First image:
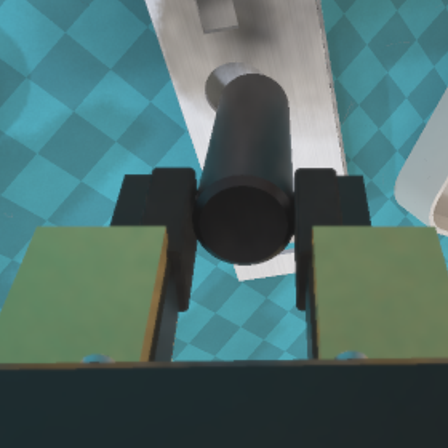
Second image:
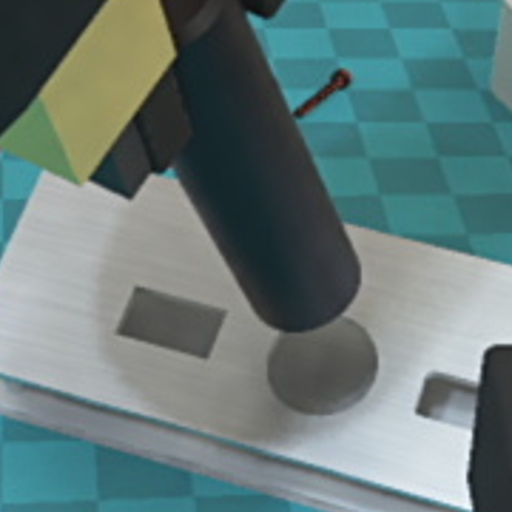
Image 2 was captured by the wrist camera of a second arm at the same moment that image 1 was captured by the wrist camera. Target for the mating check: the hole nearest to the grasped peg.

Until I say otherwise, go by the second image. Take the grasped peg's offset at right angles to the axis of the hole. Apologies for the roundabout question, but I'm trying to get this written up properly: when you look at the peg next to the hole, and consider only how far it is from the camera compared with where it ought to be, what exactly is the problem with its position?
It's too far from the camera

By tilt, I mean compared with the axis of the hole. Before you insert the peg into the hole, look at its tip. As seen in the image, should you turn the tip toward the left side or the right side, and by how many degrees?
The left side, 9 degrees

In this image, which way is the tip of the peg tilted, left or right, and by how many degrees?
Right, 9 degrees

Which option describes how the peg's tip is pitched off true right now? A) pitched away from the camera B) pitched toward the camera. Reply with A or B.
B

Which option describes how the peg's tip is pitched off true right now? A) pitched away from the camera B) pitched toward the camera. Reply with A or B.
B
